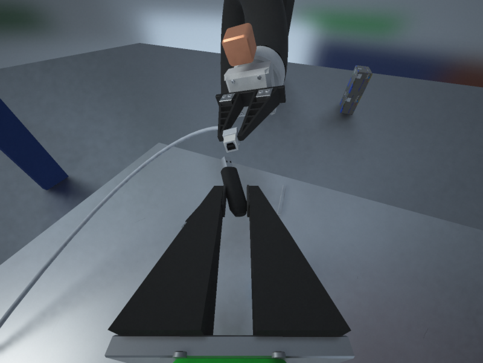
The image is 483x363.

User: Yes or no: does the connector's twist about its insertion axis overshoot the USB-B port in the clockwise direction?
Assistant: Yes
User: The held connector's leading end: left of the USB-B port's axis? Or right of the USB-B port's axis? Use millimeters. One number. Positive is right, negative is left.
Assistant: -3
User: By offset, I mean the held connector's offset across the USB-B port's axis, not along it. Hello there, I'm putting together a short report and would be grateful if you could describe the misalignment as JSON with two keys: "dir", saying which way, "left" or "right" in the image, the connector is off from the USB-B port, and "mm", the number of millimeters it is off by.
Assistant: {"dir": "left", "mm": 3}
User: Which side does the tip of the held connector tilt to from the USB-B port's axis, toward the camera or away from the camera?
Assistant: Toward
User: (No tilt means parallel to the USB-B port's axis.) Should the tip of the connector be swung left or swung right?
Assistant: It should be swung right.
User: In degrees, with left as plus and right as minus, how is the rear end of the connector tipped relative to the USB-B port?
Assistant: -17°
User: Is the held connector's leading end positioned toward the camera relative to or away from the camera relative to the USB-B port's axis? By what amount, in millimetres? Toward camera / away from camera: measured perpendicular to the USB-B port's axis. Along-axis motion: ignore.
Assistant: Toward, 1 mm
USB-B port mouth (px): [230, 146]
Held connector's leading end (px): [225, 159]
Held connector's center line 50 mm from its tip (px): [240, 212]
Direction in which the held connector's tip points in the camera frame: [-0.25, -0.83, 0.50]
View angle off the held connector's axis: 52°
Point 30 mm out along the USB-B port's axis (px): [229, 164]
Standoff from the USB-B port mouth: 26 mm
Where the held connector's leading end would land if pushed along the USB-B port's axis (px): [227, 144]
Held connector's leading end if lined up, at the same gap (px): [229, 161]
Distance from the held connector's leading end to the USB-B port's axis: 4 mm
